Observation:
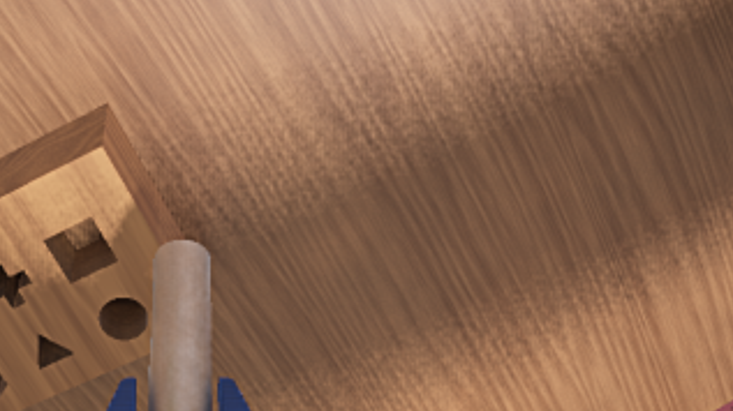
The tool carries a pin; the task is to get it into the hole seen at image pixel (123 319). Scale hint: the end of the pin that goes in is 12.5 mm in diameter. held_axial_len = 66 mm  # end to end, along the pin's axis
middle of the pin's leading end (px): [182, 260]
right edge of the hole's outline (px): [148, 319]
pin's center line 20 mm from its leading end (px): [181, 326]
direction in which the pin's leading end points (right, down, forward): [0.03, -0.70, 0.71]
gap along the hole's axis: 34.8 mm
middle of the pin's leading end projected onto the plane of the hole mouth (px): [178, 197]
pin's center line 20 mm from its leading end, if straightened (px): [184, 304]
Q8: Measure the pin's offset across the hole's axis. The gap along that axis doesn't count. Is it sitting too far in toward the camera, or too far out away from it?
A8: Too far in toward the camera
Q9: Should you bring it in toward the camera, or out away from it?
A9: Out away from it
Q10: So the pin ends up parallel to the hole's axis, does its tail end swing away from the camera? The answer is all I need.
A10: no
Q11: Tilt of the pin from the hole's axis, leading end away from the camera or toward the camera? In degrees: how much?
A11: 17° toward
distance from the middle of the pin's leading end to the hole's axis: 38.4 mm
